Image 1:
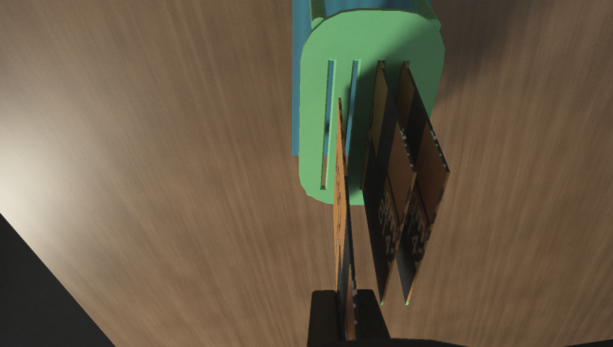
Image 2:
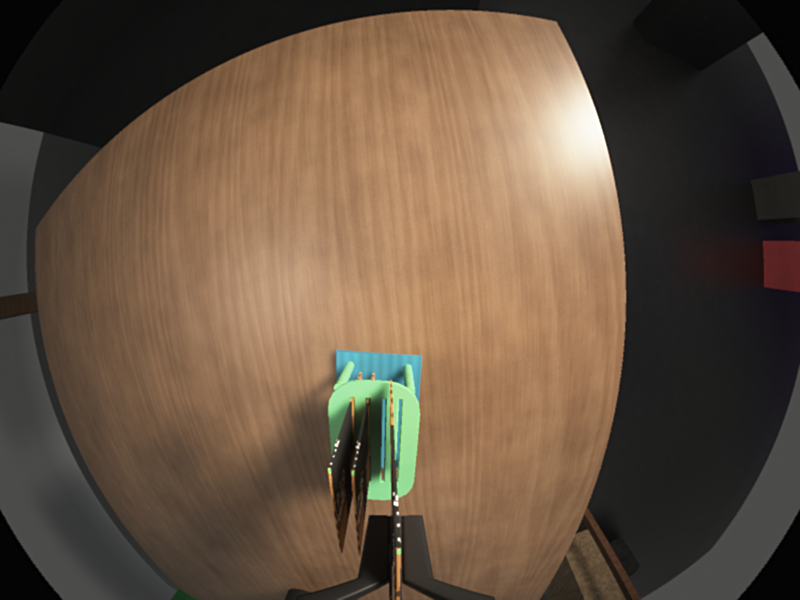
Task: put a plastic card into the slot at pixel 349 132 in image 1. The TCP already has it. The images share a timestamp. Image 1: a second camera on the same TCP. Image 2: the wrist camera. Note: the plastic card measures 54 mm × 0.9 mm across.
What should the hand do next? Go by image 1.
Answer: Swing the plastic card's back end 2° right, pivoting on its tip. Shift the plastic card 5.8 mm right and 10.4 mm toward the camera. Then push it straight in.
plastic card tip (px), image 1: x=336, y=160
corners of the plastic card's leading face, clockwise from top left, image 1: x=338, y=100, x=340, y=100, x=335, y=209, x=333, y=209
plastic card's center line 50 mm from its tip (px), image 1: x=343, y=276
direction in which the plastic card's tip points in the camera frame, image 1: [0.02, -0.66, 0.75]
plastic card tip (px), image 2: x=391, y=429
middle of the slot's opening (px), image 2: x=383, y=445
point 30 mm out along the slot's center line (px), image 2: x=380, y=484
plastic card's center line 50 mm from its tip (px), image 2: x=393, y=505
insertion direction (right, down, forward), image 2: [-0.01, -0.12, 0.99]
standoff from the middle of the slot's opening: 2.1 mm
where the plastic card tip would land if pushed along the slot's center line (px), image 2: x=391, y=427
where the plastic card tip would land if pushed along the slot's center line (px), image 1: x=336, y=157

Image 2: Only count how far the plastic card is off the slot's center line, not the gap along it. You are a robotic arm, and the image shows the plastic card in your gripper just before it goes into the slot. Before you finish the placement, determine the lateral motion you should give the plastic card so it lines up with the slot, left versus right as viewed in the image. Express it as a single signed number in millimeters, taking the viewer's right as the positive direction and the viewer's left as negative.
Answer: -3.5 mm

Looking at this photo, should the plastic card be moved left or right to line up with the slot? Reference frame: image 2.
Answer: It should be moved left.
